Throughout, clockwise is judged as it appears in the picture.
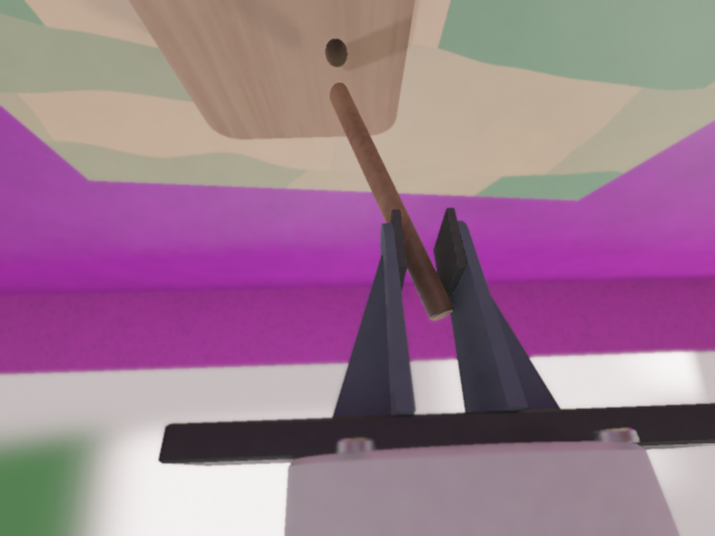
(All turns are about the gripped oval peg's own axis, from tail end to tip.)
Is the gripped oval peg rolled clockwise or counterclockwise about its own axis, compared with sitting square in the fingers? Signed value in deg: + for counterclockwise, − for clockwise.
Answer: 6
